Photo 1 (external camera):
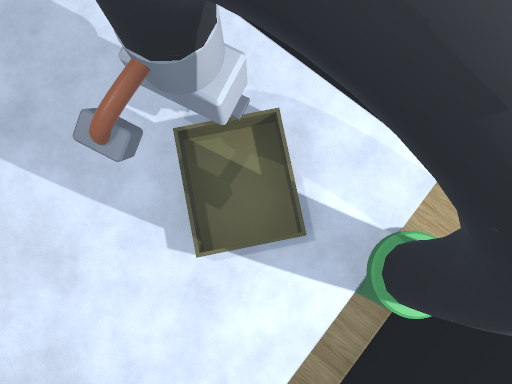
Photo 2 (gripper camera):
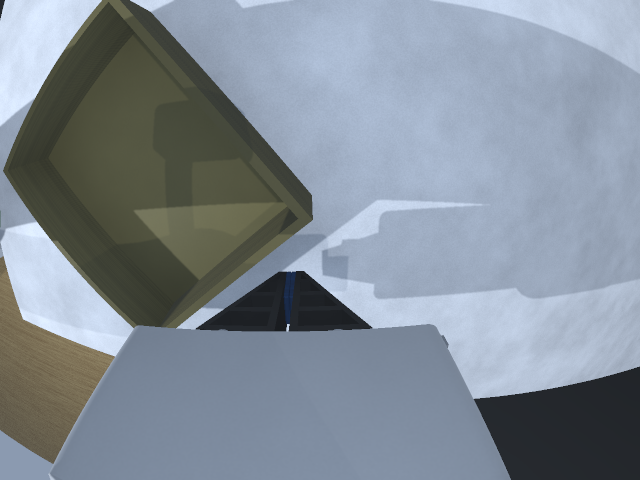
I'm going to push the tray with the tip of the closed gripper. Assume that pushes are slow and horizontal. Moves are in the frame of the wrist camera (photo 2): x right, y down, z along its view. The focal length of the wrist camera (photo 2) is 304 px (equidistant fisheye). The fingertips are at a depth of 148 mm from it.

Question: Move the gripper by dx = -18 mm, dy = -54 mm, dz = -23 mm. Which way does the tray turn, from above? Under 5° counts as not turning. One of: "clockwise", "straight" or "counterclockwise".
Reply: counterclockwise
